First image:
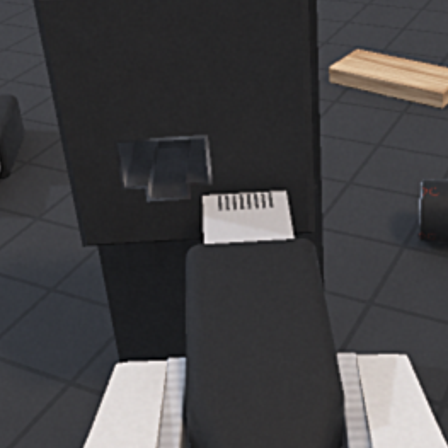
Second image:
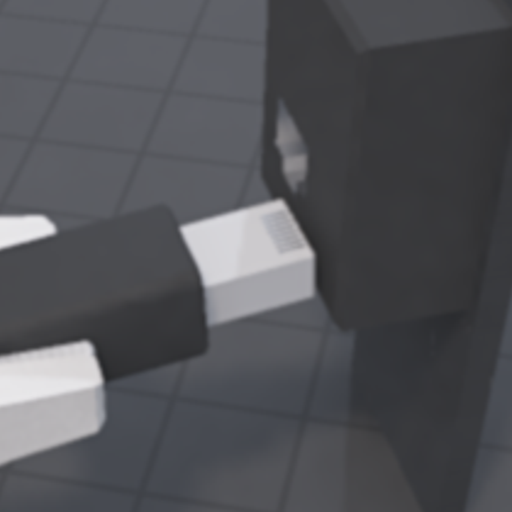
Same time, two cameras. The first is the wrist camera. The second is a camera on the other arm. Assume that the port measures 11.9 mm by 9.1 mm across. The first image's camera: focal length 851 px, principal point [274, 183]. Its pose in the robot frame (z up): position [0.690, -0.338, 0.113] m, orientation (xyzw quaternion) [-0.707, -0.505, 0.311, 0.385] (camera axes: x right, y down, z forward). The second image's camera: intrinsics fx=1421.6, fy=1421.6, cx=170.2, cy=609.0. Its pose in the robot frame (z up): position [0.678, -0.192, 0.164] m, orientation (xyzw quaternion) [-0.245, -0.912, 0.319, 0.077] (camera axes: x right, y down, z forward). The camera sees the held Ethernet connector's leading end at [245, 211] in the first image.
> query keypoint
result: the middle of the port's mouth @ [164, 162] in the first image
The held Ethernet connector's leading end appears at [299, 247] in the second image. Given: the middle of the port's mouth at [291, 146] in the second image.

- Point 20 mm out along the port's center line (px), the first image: [150, 244]
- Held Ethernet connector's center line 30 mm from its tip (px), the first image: [260, 370]
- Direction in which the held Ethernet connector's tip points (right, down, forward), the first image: [-0.09, -0.57, 0.82]
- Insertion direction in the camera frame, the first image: [-0.03, -0.51, 0.86]
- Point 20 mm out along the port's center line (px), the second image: [141, 171]
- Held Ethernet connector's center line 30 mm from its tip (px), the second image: [76, 309]
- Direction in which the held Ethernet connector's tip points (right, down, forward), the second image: [0.95, -0.29, 0.11]
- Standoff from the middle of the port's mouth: 2 mm
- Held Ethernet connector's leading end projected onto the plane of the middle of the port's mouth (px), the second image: [313, 244]
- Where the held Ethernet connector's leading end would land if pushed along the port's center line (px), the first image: [245, 204]

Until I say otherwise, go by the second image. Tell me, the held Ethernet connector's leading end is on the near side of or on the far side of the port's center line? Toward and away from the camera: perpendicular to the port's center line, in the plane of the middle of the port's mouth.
Near side

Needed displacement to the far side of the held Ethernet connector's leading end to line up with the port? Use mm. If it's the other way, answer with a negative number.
4

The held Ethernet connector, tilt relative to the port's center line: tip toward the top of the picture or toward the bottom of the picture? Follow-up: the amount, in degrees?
Up, 5.5°

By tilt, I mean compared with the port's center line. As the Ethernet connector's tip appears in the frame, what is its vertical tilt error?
Tip tilted up

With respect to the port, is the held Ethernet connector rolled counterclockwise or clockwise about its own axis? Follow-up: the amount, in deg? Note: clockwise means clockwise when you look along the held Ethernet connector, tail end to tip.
Clockwise, 2.2°

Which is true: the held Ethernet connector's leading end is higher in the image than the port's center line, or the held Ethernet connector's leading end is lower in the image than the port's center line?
Lower

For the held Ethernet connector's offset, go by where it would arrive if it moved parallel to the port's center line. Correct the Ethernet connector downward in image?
No

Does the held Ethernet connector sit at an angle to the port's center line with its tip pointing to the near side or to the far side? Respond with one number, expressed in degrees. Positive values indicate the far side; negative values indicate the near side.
-0.4
